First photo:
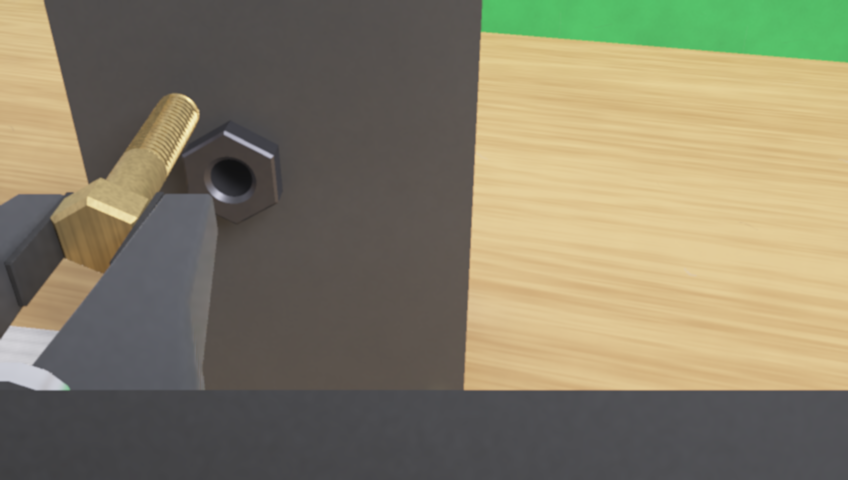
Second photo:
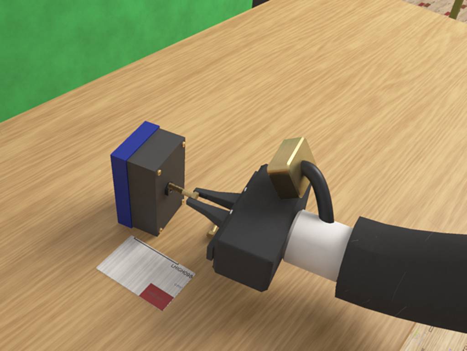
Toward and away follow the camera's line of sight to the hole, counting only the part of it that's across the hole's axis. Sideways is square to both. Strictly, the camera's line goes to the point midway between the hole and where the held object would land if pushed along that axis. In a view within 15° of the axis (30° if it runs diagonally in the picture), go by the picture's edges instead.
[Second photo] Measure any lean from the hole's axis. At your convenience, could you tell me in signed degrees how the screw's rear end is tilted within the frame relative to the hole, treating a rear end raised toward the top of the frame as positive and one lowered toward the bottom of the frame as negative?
-3°
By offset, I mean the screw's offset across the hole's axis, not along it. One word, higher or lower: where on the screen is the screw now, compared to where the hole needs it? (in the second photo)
higher
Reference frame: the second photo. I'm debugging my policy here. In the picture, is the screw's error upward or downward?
Upward
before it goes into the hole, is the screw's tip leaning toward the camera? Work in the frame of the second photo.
yes
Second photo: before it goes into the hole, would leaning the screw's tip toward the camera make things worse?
yes
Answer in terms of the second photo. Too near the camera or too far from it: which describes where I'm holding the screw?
Too near the camera.
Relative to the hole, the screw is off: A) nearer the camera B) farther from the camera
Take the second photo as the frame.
A
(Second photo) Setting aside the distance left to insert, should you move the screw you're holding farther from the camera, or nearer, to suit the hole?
Farther
